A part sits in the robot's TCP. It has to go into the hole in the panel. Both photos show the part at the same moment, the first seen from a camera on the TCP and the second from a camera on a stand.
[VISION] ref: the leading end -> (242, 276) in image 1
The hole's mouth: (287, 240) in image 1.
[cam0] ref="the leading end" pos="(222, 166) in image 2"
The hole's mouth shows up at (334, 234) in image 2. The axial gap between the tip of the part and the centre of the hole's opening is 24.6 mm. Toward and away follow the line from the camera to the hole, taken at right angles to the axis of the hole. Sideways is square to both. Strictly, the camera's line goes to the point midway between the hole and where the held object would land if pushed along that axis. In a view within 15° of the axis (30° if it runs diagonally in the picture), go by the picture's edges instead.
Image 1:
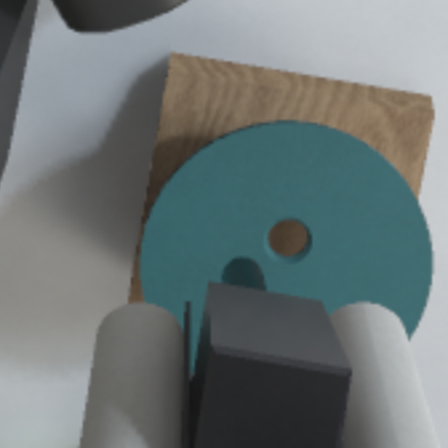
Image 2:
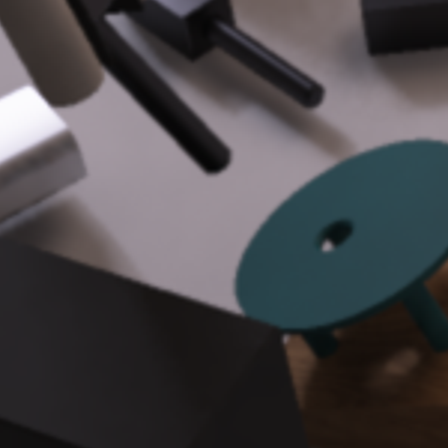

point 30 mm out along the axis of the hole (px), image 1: (305, 330)
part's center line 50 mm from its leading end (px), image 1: (265, 402)
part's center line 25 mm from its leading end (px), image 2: (118, 57)
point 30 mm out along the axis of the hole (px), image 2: (246, 103)
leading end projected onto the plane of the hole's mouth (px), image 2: (295, 272)
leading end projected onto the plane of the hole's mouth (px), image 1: (236, 210)

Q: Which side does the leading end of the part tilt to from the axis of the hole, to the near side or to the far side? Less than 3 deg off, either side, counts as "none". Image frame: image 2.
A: near side

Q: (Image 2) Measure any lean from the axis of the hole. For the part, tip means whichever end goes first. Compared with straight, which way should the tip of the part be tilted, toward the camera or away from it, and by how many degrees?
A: Away from the camera, 7°

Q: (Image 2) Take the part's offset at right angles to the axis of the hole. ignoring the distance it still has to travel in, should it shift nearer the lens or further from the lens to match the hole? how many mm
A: further from the lens, 3 mm

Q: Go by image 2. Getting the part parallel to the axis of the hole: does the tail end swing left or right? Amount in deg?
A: right, 9 deg

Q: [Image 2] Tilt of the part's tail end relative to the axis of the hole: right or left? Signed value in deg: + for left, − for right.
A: 9

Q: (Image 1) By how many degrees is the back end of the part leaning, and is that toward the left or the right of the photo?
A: 2°, toward the right.

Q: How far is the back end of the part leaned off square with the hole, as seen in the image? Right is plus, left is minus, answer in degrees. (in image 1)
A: 2°

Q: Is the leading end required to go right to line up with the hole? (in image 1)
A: yes
